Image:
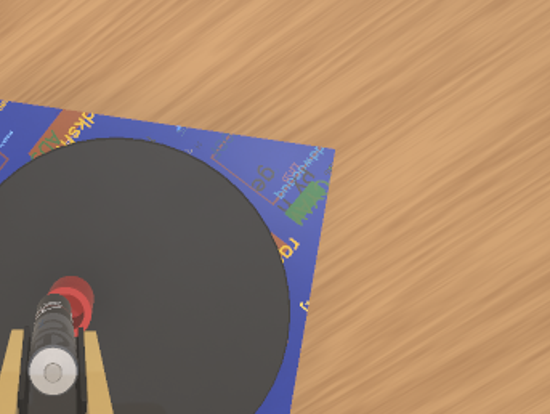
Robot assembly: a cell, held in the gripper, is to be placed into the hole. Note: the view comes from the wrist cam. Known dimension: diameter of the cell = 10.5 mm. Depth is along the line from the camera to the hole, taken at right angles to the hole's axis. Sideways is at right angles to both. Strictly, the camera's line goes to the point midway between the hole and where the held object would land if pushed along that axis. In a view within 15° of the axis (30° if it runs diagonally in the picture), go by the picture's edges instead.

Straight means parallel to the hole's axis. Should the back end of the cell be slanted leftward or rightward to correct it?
It should be slanted leftward.
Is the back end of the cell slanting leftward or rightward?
It slants rightward.
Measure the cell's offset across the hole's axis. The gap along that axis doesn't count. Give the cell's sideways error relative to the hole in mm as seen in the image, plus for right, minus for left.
-3.7 mm
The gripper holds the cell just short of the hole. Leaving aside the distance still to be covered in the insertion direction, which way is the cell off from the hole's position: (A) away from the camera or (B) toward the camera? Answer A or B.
B
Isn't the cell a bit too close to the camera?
Yes
